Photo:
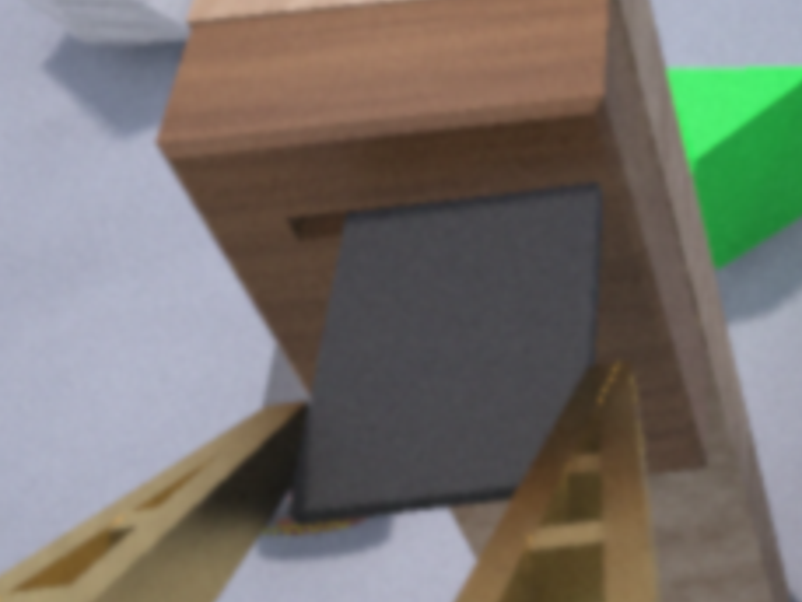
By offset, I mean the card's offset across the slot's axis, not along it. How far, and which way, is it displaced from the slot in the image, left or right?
4.8 mm right
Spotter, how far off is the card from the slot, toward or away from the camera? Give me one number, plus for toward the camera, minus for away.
+5.5 mm
